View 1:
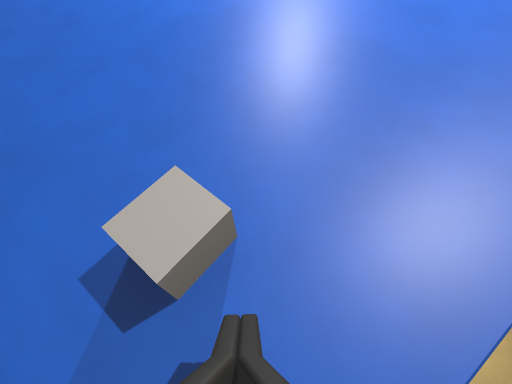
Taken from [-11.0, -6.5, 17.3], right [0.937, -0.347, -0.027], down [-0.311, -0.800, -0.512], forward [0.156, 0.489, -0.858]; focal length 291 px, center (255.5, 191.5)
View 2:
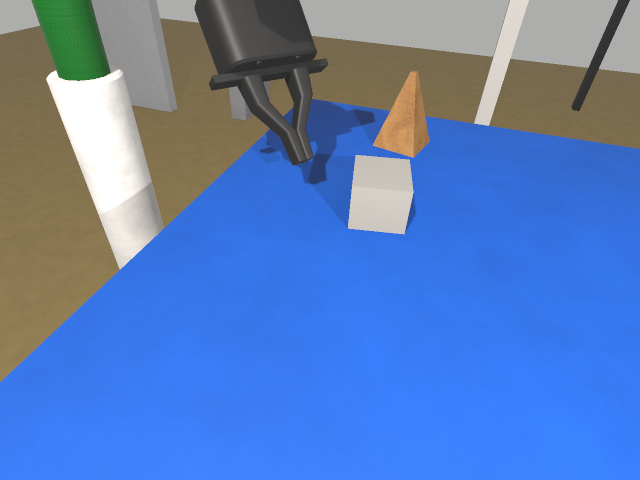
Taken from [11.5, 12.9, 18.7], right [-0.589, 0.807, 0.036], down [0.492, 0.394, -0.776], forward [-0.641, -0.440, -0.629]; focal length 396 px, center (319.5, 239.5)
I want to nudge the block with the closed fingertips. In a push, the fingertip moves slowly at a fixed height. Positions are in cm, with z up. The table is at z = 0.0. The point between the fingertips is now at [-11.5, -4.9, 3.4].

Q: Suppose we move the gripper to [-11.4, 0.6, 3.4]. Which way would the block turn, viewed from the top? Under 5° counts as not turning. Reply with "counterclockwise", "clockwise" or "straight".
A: counterclockwise

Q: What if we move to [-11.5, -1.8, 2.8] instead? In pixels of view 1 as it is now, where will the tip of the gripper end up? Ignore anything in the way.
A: [222, 268]

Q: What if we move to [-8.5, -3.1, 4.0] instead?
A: [288, 262]

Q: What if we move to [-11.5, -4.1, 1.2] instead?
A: [238, 317]

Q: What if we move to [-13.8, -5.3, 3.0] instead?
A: [192, 360]
